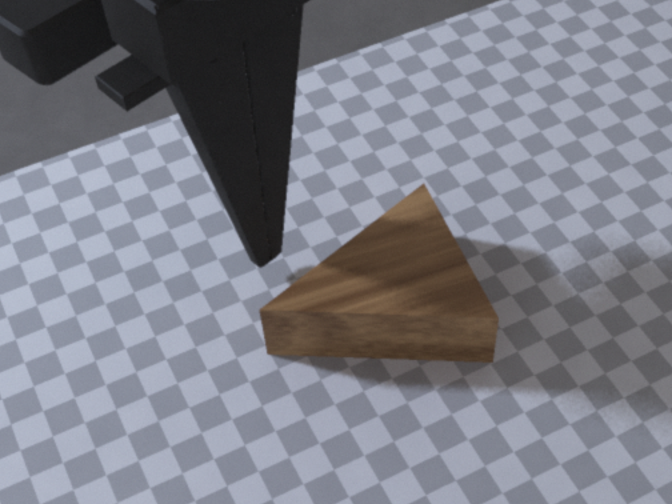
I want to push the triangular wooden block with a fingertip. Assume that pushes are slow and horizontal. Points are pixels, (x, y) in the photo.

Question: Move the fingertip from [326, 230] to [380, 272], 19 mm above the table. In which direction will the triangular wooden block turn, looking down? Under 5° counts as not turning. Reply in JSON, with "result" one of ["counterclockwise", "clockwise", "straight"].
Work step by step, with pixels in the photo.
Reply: In the photo, it goes mostly right.
The center of mass is at [394, 291]. Projected to the push's height, it's at [394, 286].
The push's line passes through the center of mass.
Pushing right, through the center of mass, slides it with almost no turn.
Answer: {"result": "straight"}
